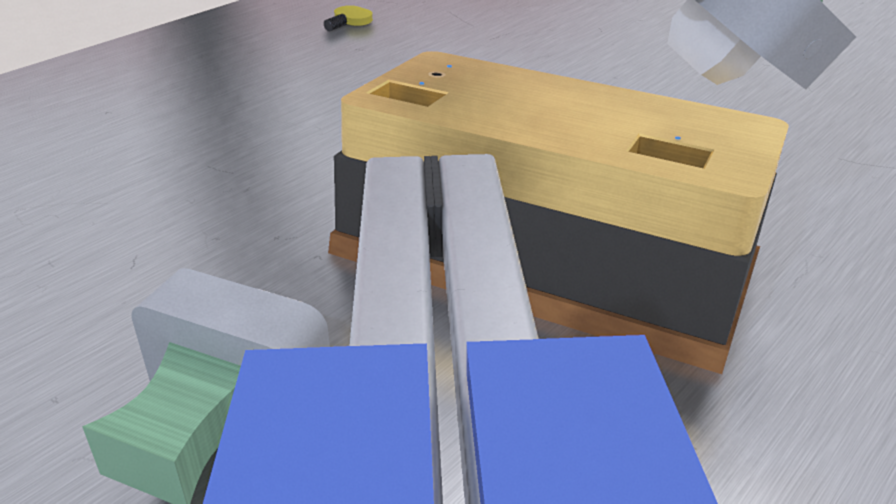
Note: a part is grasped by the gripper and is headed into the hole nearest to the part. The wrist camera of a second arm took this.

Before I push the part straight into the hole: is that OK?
Not yet. Swing the part's rear end 30° left and 11° towards the camera, pivoting on its tip. Roll it 31° counterclockwise, as seen from its rear end. Move the part 0.12 cm left and 0.22 cm towards the camera. Then guide it straight in.
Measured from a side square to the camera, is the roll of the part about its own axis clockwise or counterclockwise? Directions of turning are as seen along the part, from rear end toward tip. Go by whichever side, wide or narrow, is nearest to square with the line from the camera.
clockwise
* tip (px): (692, 64)
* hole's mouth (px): (670, 150)
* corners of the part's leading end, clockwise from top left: (667, 43), (683, 54), (717, 85), (700, 74)
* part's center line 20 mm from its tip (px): (736, 13)
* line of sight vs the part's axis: 86°
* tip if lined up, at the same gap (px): (687, 65)
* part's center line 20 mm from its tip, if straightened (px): (705, 2)
